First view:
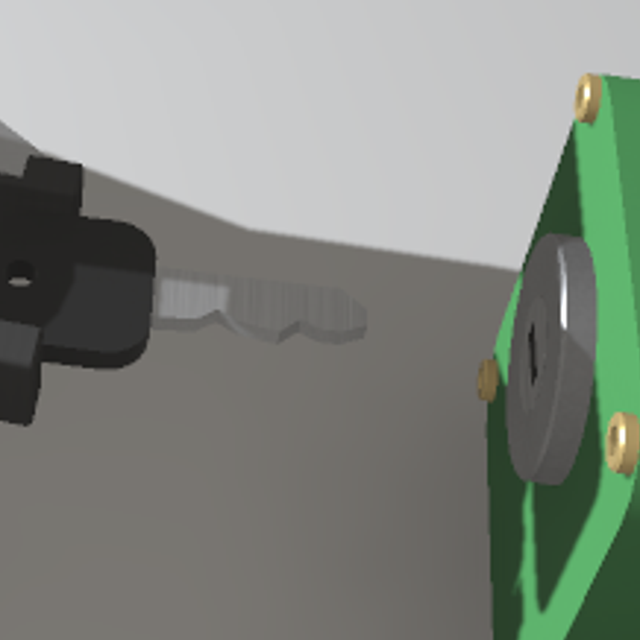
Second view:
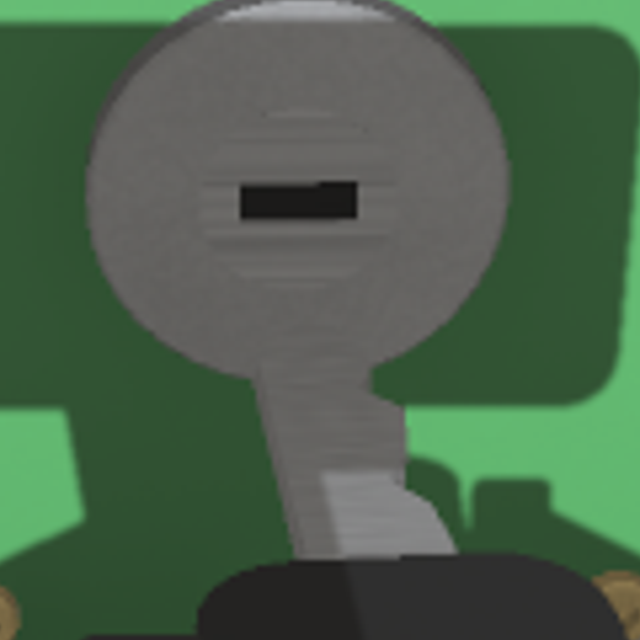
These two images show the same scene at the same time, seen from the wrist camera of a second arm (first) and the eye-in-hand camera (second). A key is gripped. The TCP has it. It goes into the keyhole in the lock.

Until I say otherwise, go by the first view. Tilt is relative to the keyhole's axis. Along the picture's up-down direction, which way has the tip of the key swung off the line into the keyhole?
Upward
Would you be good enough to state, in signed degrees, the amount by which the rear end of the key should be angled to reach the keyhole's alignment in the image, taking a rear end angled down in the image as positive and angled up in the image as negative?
-2°
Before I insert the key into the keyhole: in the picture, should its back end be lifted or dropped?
Lifted
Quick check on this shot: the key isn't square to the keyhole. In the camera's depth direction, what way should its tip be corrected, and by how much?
Toward the camera, 2°
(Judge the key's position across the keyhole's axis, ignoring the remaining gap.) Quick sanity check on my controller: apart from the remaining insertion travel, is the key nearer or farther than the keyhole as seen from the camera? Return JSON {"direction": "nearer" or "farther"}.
{"direction": "farther"}
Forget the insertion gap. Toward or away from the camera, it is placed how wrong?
Too far away from the camera
